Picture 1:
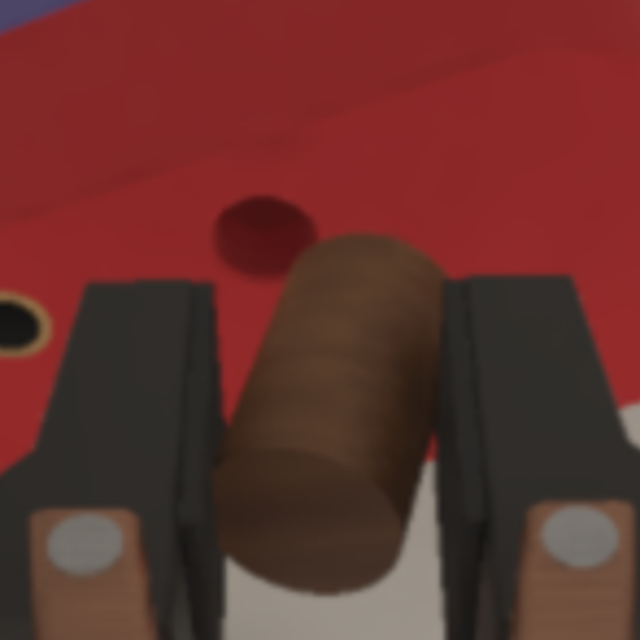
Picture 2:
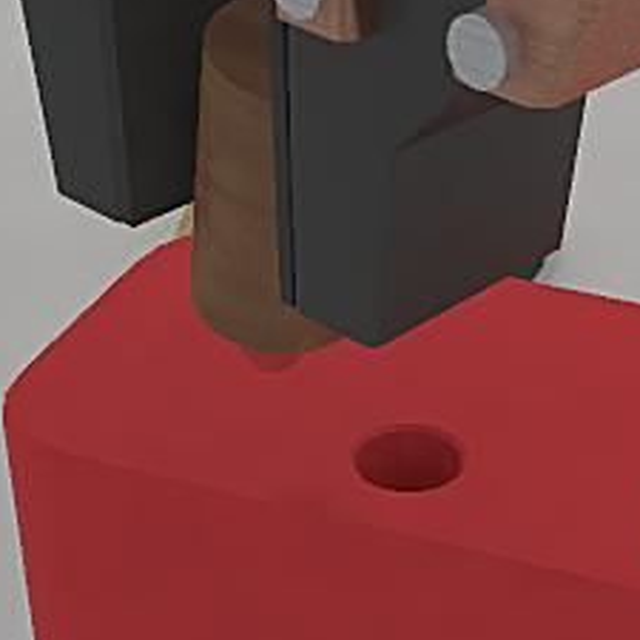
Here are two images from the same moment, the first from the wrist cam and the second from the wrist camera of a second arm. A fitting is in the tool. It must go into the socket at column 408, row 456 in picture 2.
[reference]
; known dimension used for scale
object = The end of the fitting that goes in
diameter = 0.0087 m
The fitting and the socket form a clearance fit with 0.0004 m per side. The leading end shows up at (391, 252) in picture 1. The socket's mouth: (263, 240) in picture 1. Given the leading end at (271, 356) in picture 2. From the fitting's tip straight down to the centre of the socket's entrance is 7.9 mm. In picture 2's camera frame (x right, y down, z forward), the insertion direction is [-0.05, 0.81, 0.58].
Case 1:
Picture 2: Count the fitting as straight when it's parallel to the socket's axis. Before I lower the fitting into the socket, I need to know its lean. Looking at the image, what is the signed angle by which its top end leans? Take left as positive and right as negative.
-6°
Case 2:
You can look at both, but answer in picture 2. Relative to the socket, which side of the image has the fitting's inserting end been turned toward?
Left
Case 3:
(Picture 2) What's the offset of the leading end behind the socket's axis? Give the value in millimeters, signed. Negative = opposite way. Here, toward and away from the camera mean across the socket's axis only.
3.9
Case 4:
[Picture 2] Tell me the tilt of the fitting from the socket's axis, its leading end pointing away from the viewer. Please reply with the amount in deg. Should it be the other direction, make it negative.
12
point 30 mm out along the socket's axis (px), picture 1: (253, 501)
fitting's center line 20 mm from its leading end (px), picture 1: (337, 413)
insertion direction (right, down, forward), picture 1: [-0.01, -0.71, 0.70]
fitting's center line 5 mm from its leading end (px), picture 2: (275, 313)
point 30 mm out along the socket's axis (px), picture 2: (411, 139)
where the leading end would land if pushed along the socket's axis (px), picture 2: (274, 432)
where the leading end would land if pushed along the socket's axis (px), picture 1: (388, 191)
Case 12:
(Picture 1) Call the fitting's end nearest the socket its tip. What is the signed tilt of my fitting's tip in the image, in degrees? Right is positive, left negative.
13°
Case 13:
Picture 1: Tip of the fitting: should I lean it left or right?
Left.
